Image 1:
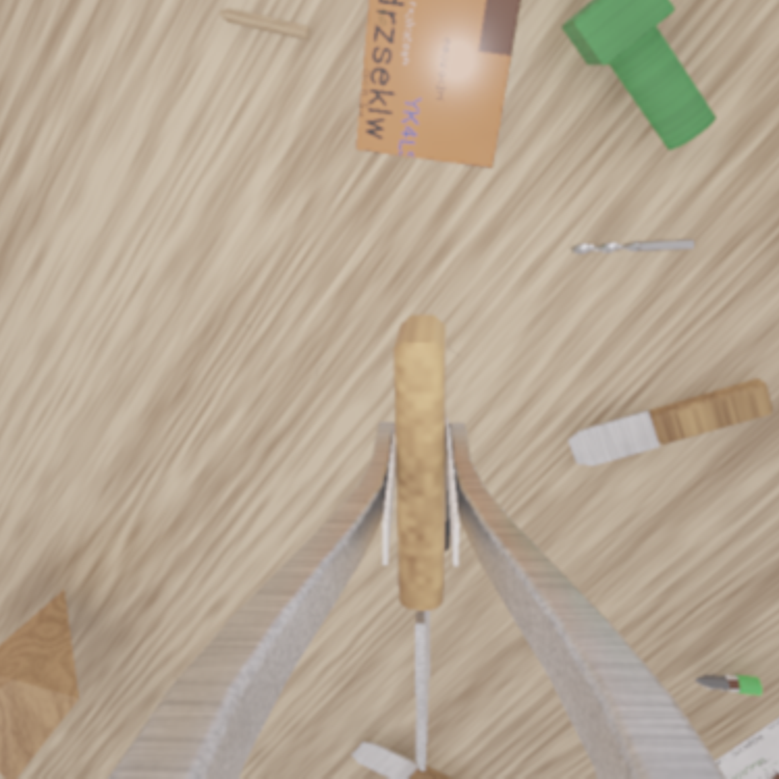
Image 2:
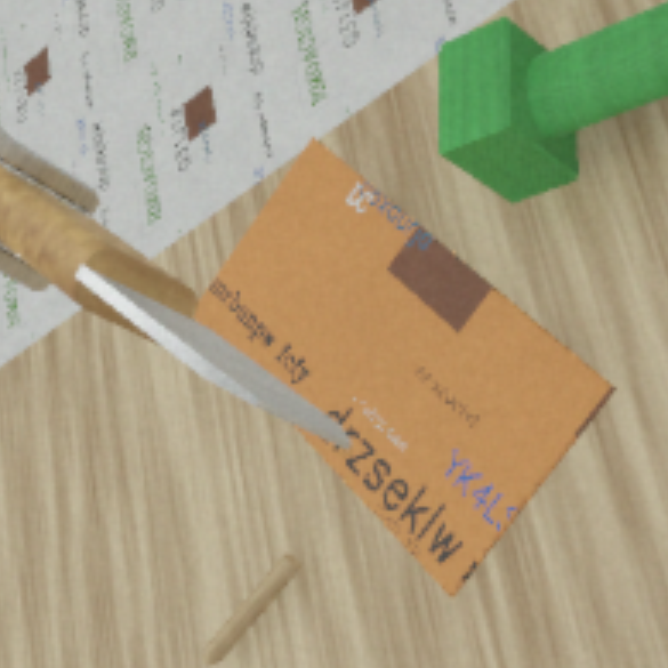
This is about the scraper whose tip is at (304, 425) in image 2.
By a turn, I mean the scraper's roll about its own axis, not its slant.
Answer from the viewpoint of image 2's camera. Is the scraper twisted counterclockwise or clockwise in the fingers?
Counterclockwise
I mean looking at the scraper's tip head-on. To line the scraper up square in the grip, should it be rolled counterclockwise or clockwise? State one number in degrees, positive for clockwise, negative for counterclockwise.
+2.9
